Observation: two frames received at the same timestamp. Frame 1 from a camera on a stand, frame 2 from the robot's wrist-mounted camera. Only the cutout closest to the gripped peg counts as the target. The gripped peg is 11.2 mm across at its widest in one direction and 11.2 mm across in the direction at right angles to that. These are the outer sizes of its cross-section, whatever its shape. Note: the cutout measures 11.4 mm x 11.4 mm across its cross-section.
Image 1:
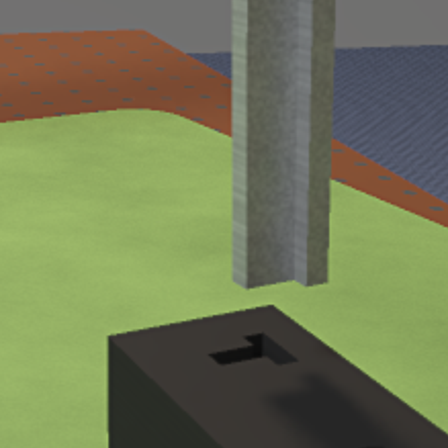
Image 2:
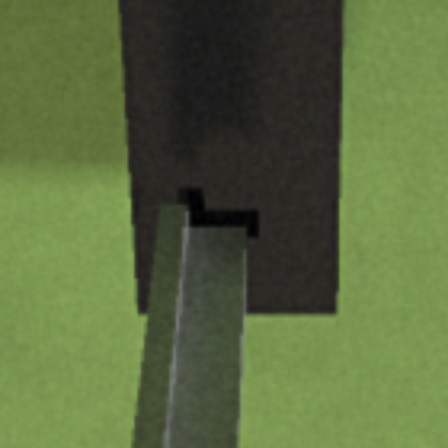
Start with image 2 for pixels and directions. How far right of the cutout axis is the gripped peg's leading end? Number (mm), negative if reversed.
-1.8

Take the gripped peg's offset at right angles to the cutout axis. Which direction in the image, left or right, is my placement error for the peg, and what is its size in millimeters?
Left, 1.8 mm

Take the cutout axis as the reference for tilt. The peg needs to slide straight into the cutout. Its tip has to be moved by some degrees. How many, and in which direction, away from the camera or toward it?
4 degrees, away from the camera.

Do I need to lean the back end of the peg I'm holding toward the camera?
Yes.

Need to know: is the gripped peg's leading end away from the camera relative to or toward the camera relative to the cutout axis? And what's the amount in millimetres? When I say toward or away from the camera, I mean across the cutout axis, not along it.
4.2 mm toward

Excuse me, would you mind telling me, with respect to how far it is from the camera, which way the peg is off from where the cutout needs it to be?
Too near the camera
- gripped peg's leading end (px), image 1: (273, 278)
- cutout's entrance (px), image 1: (247, 353)
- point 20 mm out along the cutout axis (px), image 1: (253, 230)
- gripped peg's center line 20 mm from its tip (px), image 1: (275, 144)
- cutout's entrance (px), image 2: (219, 223)
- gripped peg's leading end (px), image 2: (204, 241)
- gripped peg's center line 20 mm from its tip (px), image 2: (198, 327)
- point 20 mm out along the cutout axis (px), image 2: (213, 293)
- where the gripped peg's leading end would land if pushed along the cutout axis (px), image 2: (208, 195)
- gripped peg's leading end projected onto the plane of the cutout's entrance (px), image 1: (269, 362)
